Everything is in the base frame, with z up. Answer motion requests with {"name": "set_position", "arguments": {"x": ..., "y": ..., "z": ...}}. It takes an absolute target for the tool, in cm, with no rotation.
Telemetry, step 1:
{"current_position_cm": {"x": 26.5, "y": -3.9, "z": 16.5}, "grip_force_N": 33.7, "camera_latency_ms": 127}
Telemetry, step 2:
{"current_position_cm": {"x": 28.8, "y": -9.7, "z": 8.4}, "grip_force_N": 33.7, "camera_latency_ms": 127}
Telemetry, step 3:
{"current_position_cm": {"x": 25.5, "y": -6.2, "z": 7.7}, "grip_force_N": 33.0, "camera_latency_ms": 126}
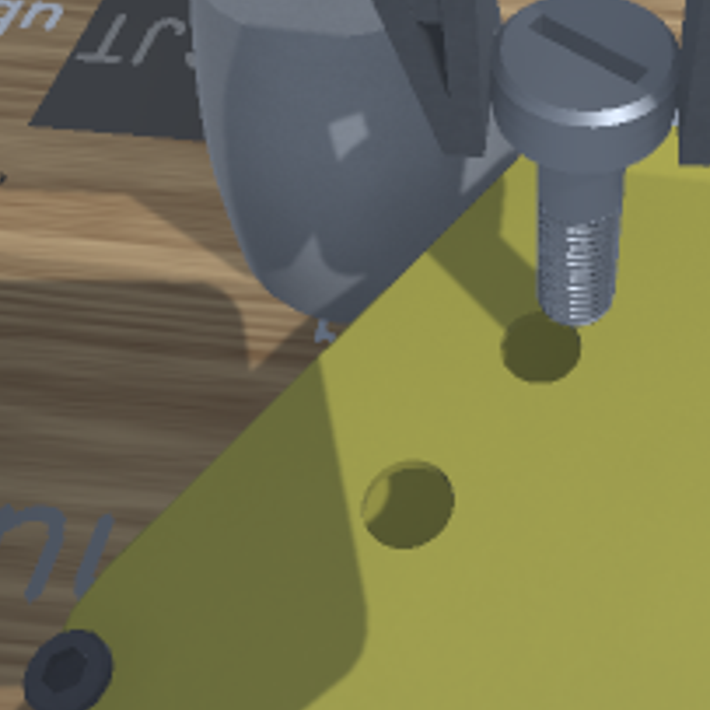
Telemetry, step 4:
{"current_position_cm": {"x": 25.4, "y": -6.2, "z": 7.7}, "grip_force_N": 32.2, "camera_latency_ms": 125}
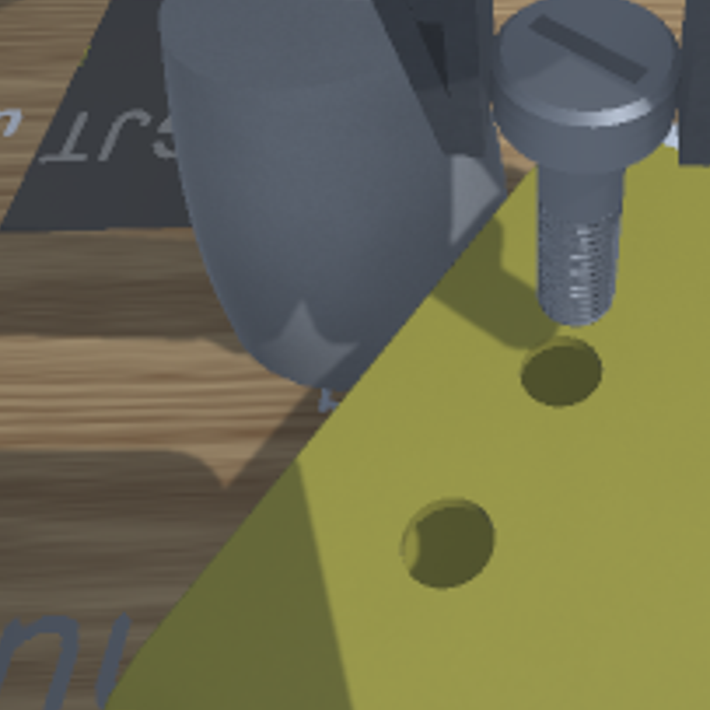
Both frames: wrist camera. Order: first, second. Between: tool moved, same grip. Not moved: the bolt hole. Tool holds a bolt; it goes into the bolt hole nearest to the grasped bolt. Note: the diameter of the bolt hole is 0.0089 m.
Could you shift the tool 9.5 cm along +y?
{"name": "set_position", "arguments": {"x": 25.4, "y": 3.3, "z": 7.7}}
